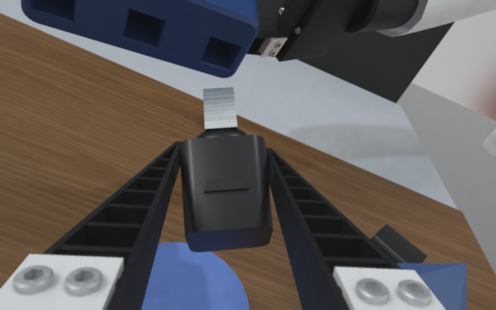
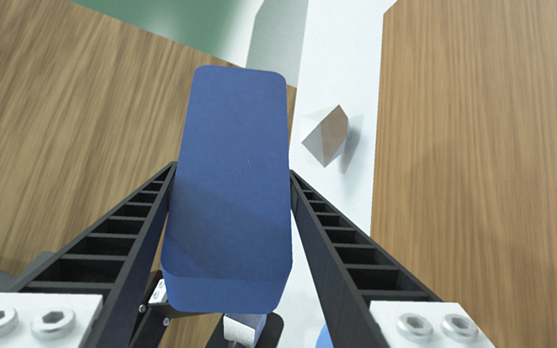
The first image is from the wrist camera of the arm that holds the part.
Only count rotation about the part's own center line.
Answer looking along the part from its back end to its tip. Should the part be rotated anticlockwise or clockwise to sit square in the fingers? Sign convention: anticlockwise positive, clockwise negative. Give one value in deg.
-5
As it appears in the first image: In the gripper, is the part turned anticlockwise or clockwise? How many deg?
anticlockwise, 5°
